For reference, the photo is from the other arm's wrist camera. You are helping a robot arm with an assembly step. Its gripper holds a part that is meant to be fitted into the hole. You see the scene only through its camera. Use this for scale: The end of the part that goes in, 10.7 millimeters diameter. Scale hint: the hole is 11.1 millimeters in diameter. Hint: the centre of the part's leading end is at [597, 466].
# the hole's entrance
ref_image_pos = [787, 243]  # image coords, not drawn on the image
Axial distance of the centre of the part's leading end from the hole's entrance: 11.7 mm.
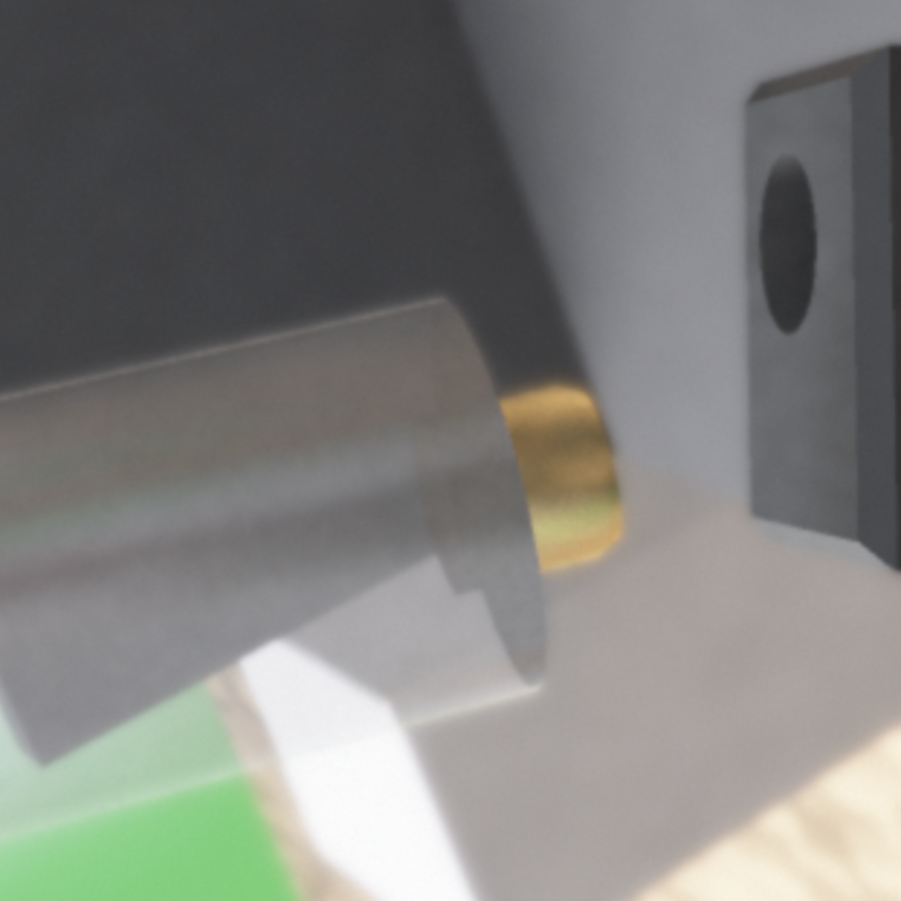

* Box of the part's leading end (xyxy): [573, 390, 623, 541]
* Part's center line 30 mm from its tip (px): [84, 595]
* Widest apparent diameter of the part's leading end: 156 px
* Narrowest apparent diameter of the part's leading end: 33 px
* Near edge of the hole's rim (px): [816, 239]
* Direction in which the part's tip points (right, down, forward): [0.92, -0.22, 0.33]
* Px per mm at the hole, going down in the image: 16.4
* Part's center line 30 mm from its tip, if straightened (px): [70, 486]
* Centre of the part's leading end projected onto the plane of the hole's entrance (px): [783, 458]
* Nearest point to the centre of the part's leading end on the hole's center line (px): [599, 244]
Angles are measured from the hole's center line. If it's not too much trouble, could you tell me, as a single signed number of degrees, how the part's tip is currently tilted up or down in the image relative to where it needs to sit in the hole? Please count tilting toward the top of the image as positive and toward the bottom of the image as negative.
+12°
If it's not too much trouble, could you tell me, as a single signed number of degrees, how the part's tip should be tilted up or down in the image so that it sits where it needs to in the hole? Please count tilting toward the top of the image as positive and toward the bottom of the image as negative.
-12°
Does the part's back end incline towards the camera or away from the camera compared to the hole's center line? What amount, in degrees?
Away, 1°
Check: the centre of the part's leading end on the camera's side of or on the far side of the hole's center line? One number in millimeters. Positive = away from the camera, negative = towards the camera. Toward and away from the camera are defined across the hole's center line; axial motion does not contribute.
1.6
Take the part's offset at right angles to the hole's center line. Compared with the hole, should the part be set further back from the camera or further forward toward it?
Further forward
